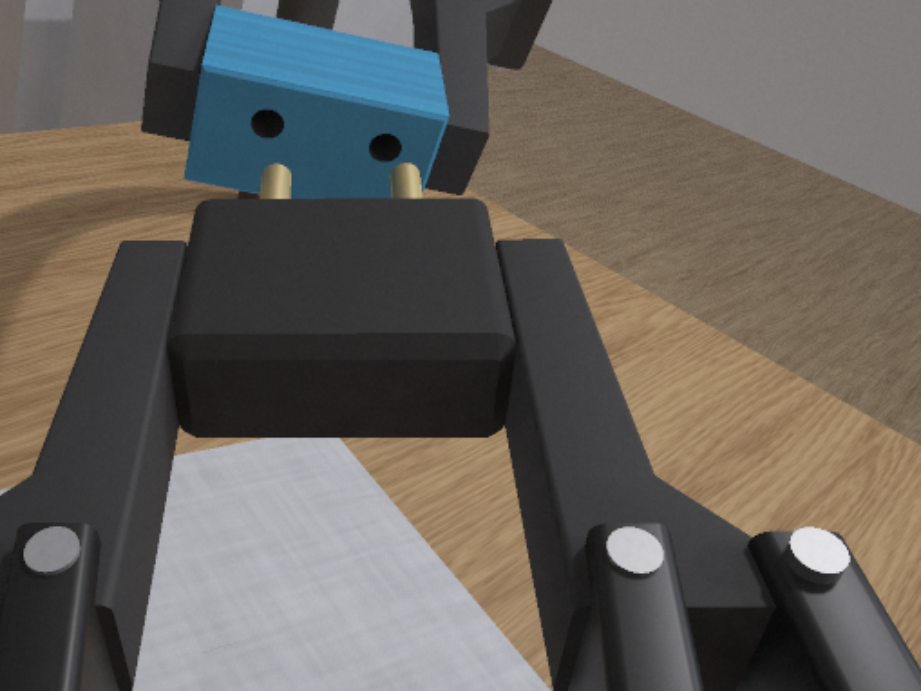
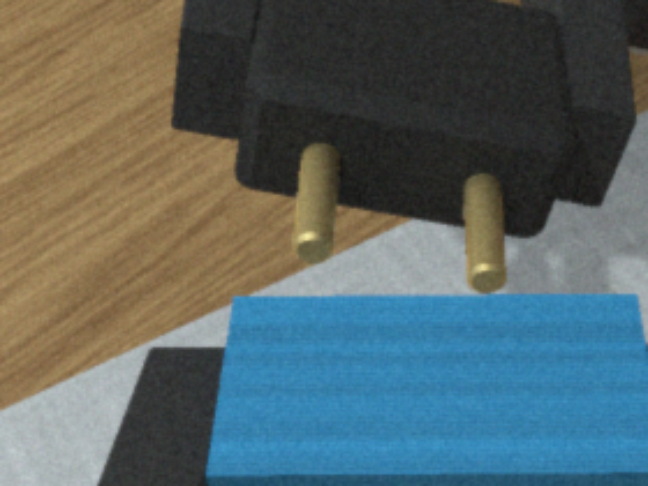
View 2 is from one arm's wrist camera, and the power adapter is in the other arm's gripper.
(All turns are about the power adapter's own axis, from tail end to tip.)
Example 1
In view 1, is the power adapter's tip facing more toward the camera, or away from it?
away
